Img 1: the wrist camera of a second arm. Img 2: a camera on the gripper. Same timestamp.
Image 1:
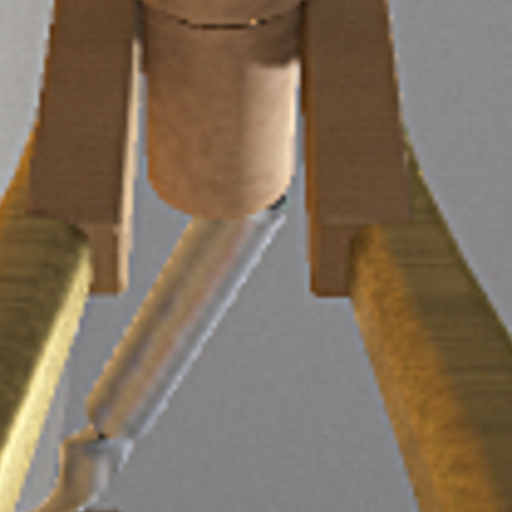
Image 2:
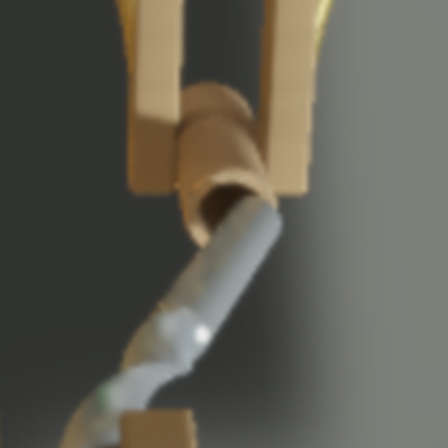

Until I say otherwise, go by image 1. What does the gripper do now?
Tilt the gripped bit's tail end 21.2° right, pivoting on its leading end. Move the gripped bit 3.6 mm left. Then guide it straight in.
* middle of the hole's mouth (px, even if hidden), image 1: (219, 170)
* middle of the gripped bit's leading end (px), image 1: (255, 186)
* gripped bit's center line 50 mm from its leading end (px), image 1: (93, 452)
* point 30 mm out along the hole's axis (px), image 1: (218, 356)
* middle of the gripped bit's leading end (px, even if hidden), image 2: (256, 219)
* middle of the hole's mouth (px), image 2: (230, 213)
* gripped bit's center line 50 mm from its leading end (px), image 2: (154, 365)
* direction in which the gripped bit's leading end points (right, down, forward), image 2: [0.34, -0.33, 0.88]
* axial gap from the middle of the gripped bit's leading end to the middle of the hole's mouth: 2.3 mm
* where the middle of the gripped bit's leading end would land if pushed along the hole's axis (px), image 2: (254, 213)
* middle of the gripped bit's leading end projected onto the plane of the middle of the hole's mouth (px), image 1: (256, 170)
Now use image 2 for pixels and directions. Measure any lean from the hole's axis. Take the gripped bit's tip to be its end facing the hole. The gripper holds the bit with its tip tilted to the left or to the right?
The tip is tilted to the right.
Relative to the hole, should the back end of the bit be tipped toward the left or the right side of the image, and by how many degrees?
Toward the right side, 19.7 degrees
